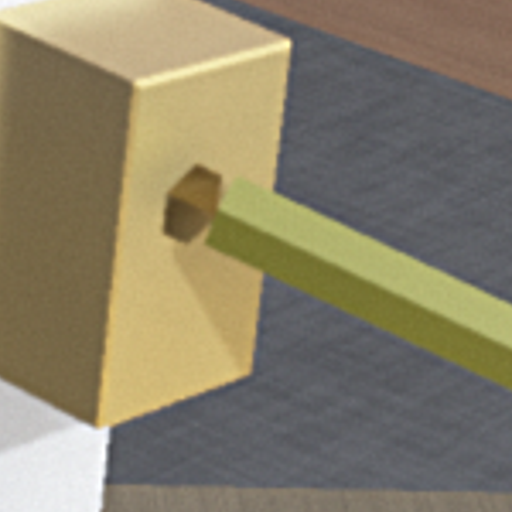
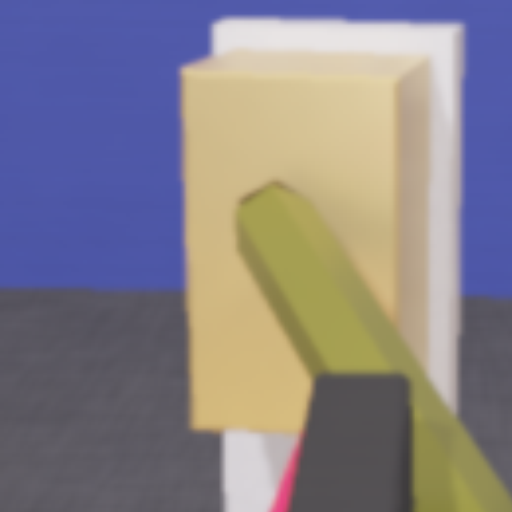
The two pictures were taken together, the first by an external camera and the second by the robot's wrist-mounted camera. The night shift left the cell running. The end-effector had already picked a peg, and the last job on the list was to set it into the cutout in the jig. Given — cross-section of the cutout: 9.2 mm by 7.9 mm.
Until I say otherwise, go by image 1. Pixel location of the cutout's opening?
[192, 204]
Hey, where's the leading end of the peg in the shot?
[221, 210]
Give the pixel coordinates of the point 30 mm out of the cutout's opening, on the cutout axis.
[414, 310]
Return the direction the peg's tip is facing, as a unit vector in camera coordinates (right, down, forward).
[-0.90, -0.43, -0.05]
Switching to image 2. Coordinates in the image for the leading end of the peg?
[272, 224]
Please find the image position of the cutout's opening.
[276, 223]
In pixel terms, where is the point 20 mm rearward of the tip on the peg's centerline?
[335, 325]
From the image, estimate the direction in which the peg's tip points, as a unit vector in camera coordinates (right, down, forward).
[-0.38, -0.52, 0.76]
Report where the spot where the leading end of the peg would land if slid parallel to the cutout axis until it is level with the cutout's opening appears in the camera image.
[280, 217]
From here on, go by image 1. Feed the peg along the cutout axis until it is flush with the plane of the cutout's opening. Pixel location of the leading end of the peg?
[195, 197]
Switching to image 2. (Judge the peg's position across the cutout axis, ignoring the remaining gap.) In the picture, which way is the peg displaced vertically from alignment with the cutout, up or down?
Up
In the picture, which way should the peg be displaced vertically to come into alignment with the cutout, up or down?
Down
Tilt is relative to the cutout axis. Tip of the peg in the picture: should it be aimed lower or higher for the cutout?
lower
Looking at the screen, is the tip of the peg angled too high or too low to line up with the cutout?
Too high
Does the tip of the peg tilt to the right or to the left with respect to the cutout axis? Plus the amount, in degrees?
Left, 29 deg
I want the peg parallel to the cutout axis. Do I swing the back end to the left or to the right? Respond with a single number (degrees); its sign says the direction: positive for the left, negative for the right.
+29
